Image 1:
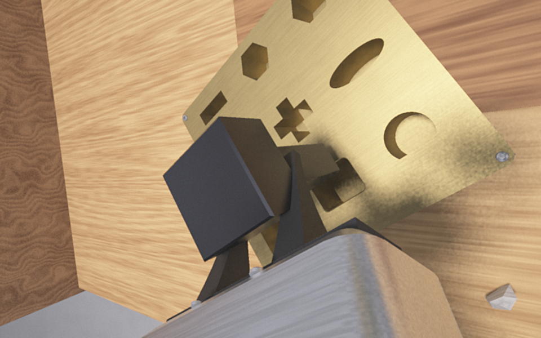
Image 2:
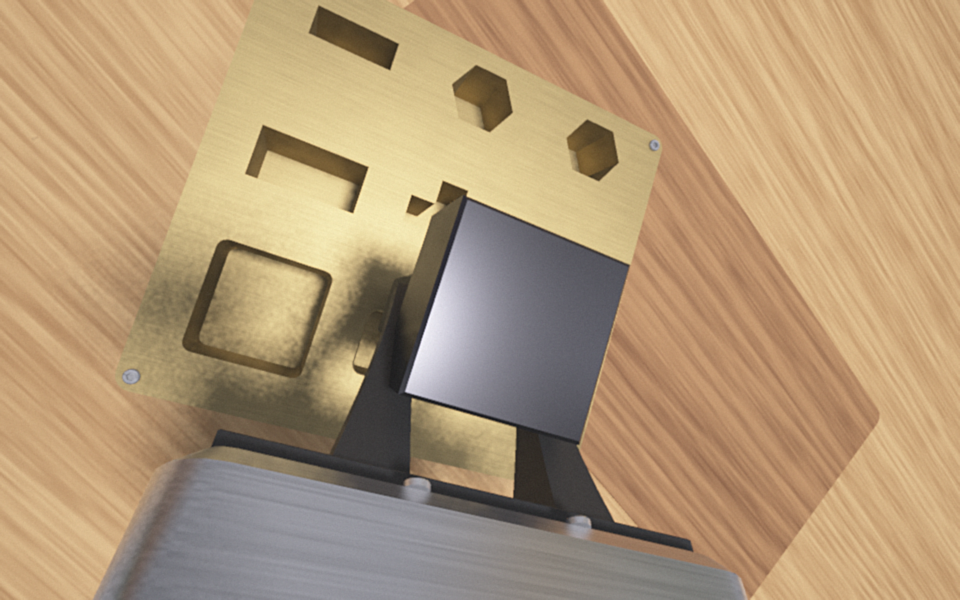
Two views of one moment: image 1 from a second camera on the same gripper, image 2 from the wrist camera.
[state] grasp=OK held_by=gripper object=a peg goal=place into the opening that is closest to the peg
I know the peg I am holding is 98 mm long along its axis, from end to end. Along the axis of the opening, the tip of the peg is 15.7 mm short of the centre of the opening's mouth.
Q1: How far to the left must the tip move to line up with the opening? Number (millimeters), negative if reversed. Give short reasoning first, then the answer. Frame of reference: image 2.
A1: Tip at (423, 316), opening at (403, 351)
Gap along the axis ≈ 15.7 mm
Pushed straight in, it lands at (415, 315)
Its miss has a component of 12.1 px to the right
Scale that way ≈ 2.36 px/mm
Offset = 12.1 / 2.36 = 5.1 mm
Final answer: 5.1
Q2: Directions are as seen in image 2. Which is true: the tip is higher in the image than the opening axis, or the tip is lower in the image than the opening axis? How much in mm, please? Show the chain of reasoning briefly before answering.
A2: Tip at (423, 316), opening at (403, 351)
Gap along the axis ≈ 15.7 mm
Pushed straight in, it lands at (415, 315)
Its miss has a component of 35.7 px toward the top of the picture
Scale that way ≈ 2.38 px/mm
Offset = 35.7 / 2.38 = 15.0 mm
Final answer: higher, 15.0 mm
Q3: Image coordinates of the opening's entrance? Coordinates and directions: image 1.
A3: (335, 185)
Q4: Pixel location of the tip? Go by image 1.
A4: (313, 168)
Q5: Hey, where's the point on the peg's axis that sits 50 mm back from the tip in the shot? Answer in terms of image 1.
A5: (273, 178)
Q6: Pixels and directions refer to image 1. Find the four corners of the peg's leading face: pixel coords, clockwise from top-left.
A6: (291, 168), (322, 144), (338, 169), (305, 191)
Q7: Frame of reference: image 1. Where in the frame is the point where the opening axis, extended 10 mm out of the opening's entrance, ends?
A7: (329, 187)
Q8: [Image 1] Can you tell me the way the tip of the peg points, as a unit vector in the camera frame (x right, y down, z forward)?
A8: [0.55, -0.10, 0.83]
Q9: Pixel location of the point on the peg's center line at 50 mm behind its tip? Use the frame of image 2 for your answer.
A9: (460, 319)
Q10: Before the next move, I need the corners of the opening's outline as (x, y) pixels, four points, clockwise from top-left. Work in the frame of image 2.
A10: (371, 308), (451, 334), (433, 393), (351, 370)
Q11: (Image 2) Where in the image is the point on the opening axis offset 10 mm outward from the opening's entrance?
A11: (407, 353)
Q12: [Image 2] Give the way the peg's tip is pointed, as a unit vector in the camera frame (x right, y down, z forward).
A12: [-0.33, 0.01, 0.94]
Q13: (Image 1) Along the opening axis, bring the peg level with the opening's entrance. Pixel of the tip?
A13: (323, 166)
